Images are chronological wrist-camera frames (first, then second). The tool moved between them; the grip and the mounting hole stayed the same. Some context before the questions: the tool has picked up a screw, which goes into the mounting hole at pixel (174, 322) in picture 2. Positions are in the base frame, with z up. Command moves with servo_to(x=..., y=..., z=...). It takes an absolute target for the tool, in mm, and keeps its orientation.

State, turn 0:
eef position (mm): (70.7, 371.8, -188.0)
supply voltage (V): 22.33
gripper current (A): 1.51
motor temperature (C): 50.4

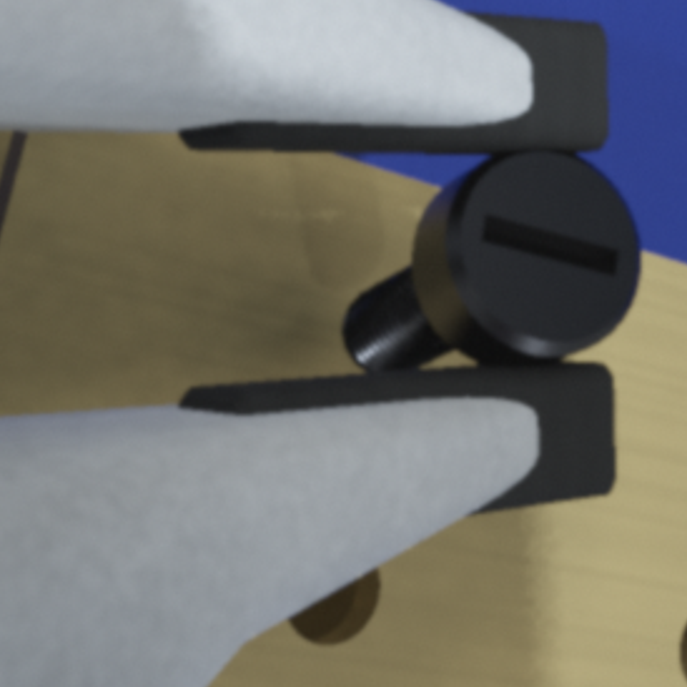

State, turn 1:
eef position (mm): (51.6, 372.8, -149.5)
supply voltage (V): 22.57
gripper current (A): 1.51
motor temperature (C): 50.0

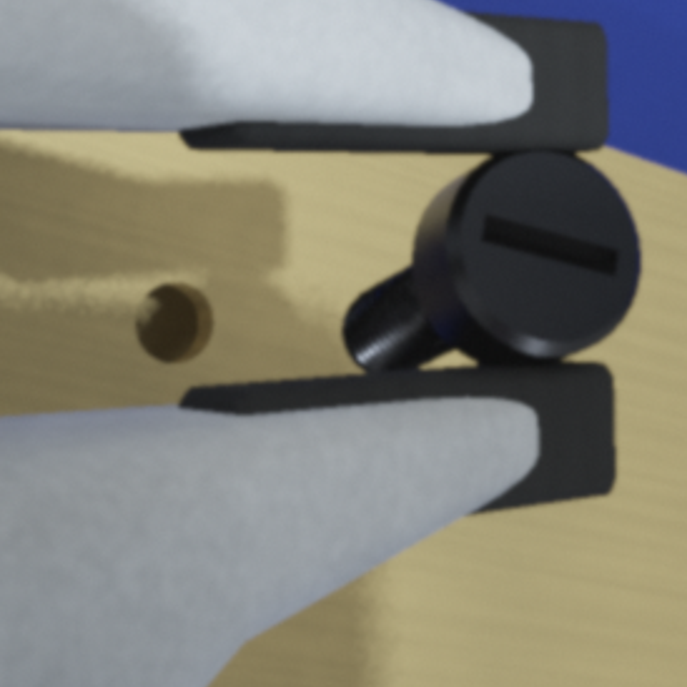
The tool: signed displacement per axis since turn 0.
(-19.1, 1.0, 38.5)

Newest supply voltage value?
22.57 V

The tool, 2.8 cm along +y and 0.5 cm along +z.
servo_to(x=51.6, y=400.8, z=-144.5)
